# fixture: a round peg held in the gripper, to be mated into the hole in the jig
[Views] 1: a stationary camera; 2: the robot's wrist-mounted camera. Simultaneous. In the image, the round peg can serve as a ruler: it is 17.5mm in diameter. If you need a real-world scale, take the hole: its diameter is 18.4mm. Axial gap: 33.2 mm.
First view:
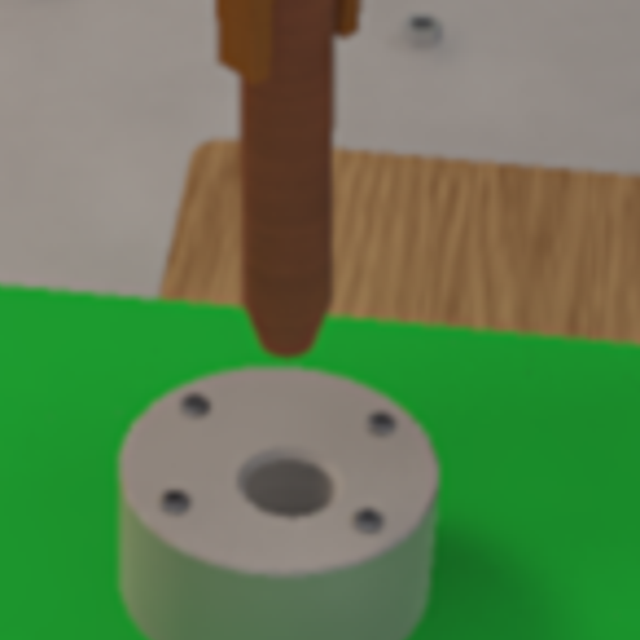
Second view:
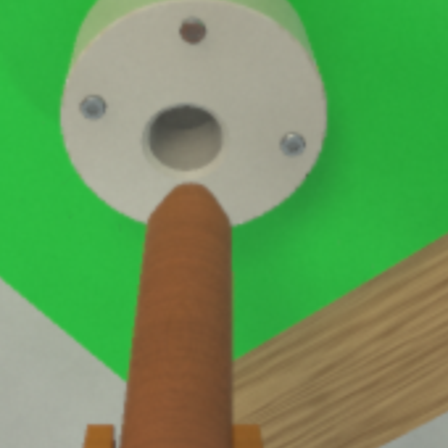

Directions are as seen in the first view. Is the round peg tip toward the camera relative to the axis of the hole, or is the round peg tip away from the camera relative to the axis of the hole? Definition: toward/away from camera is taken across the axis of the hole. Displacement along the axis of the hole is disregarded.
Away
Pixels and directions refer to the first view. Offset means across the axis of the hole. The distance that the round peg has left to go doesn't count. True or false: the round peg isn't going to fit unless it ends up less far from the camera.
True
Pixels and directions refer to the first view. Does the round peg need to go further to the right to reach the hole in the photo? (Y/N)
Y
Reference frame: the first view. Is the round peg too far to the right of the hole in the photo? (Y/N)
N
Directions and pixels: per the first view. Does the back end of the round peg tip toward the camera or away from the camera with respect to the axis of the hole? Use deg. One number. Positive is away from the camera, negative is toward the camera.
-1
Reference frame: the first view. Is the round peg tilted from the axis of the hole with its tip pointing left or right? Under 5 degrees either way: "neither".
neither
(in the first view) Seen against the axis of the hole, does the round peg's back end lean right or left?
Left
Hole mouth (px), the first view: [290, 482]
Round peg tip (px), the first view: [287, 340]
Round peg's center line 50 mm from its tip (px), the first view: [286, 126]
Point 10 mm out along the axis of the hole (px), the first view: [292, 443]
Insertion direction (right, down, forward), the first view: [-0.02, 0.73, 0.68]
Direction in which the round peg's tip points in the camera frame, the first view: [0.02, 0.72, 0.70]
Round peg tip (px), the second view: [190, 204]
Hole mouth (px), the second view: [185, 142]
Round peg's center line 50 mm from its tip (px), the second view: [181, 363]
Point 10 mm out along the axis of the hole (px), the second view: [186, 162]
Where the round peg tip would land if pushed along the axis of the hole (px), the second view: [188, 129]
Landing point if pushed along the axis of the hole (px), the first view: [280, 472]
